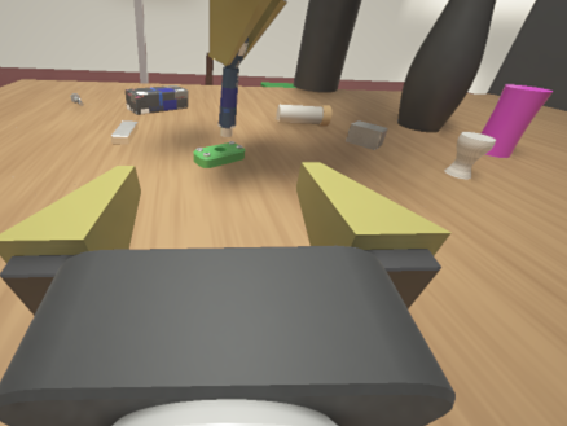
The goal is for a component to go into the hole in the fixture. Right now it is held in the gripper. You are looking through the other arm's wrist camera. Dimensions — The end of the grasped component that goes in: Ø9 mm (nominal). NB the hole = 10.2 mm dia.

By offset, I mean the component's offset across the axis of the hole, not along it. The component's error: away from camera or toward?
Toward the camera.
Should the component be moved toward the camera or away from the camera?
away from the camera
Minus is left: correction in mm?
-4 mm
